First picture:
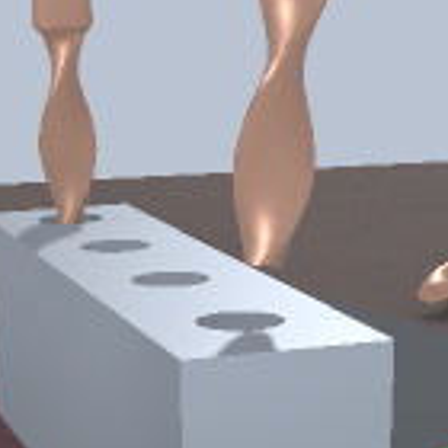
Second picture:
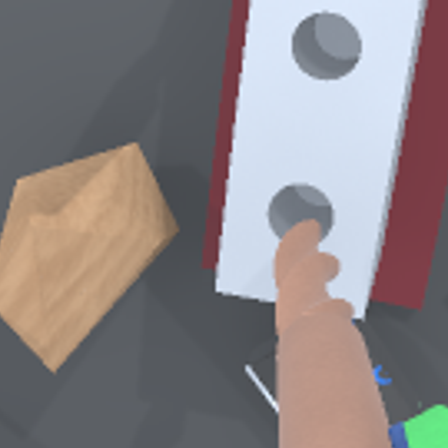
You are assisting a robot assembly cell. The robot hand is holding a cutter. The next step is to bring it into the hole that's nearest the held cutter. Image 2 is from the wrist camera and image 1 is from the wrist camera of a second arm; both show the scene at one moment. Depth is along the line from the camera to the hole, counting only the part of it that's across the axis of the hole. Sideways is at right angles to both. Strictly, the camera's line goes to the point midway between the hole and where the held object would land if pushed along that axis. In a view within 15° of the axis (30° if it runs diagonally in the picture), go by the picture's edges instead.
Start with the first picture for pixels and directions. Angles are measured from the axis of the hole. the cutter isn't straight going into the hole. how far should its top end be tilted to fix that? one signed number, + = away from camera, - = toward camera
-11°
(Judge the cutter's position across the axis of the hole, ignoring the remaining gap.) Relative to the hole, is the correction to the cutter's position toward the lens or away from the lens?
Away from the lens
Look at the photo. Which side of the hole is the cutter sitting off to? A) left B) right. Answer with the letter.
B
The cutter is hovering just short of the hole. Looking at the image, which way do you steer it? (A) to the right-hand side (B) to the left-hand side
B
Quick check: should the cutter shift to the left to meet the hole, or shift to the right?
It should shift to the left.
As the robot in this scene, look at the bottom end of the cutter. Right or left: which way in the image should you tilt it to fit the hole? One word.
right
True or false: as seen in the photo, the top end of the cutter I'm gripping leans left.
False
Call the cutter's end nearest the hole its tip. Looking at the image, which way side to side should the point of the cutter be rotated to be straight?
Right
